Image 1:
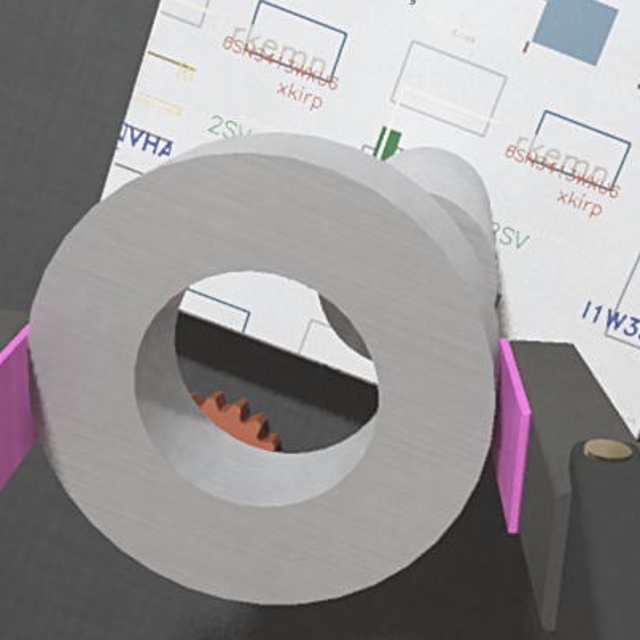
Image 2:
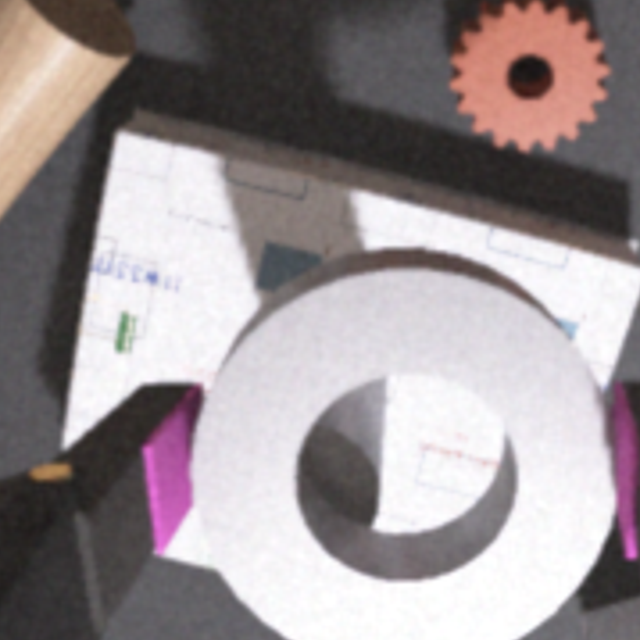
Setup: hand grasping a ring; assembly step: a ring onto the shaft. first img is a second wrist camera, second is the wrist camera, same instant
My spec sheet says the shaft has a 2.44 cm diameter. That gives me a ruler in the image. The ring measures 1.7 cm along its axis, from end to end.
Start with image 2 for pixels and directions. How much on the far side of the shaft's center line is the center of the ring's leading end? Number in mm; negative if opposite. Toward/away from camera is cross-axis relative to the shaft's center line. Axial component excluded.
-12.6

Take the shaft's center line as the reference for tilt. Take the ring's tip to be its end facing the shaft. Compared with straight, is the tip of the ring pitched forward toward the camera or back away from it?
The tip is pitched back away from the camera.

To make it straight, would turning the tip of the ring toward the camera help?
Yes

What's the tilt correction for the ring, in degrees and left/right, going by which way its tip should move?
2° right

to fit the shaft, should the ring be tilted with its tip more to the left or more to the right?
right

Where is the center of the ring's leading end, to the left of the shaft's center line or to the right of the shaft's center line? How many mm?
Right, 13.9 mm

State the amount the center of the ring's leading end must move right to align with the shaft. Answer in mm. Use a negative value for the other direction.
-13.9
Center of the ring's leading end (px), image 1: (283, 349)
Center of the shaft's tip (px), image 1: (406, 281)
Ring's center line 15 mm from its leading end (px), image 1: (259, 386)
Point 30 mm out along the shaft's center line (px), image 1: (392, 333)
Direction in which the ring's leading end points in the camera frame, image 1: [0.13, -0.33, 0.93]
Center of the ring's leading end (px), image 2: (402, 439)
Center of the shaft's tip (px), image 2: (303, 495)
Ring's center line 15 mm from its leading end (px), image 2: (406, 476)
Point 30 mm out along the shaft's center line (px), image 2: (283, 597)
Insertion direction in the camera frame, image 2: [-0.08, -0.40, 0.91]
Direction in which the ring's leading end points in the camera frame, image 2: [-0.13, -0.34, 0.93]
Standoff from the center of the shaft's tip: 2.6 mm
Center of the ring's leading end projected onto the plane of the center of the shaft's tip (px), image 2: (402, 432)
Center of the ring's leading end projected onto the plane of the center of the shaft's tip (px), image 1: (286, 345)
